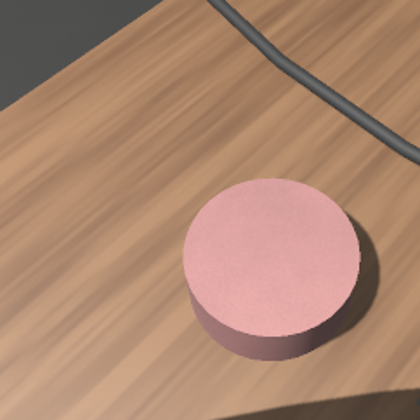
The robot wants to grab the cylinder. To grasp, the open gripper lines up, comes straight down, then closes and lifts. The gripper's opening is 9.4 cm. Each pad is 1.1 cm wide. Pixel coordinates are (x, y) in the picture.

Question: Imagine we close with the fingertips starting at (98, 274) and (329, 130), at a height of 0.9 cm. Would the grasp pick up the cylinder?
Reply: No.
